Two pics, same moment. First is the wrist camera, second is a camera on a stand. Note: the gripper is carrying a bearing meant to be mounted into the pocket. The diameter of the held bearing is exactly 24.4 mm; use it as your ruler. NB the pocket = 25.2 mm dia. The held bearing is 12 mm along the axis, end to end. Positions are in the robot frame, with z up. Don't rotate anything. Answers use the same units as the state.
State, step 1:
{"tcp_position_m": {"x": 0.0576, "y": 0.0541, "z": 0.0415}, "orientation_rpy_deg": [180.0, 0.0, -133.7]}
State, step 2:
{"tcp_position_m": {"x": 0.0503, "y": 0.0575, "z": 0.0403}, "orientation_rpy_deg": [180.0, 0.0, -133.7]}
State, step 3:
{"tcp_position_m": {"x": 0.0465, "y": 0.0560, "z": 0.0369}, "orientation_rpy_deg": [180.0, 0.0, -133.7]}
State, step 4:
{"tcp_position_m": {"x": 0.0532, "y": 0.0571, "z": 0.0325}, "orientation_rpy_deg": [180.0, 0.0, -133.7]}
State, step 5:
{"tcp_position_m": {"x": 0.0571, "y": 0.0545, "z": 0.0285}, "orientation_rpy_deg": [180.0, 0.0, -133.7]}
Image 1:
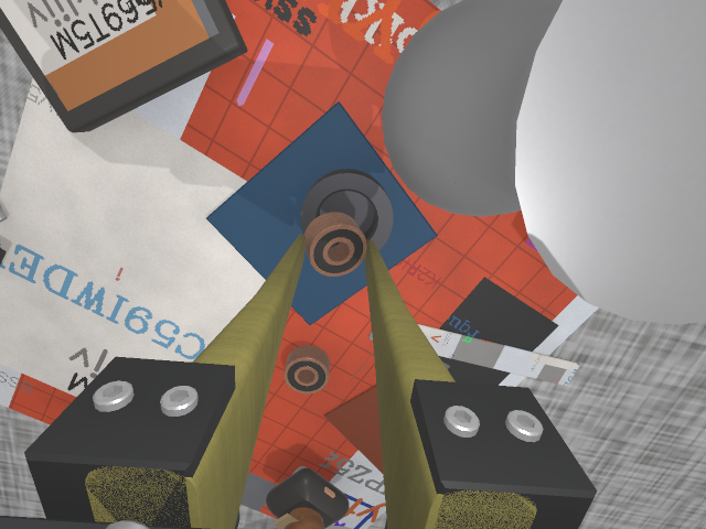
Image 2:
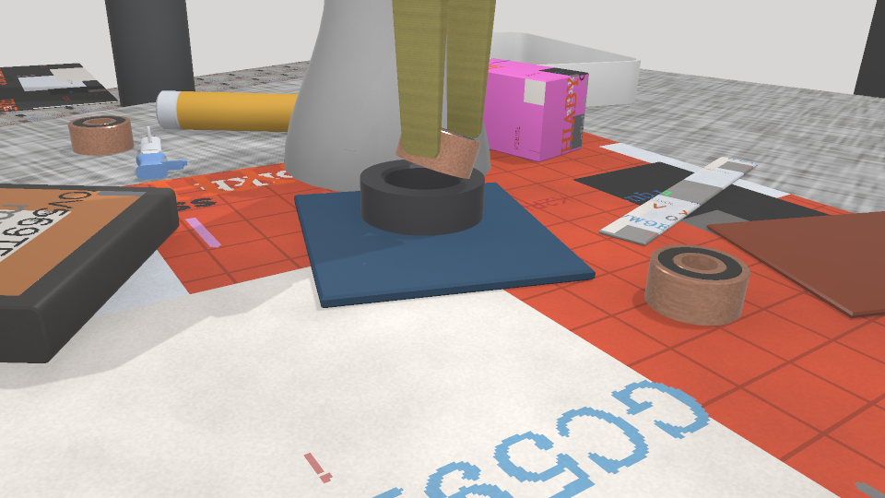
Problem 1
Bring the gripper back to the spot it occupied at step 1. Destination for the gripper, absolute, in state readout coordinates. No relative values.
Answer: {"x": 0.0576, "y": 0.0541, "z": 0.0415}

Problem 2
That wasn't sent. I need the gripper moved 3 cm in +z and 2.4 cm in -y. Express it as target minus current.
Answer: {"x": 0.0000, "y": -0.0240, "z": 0.0300}

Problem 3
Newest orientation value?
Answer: [180.0, 0.0, -133.7]
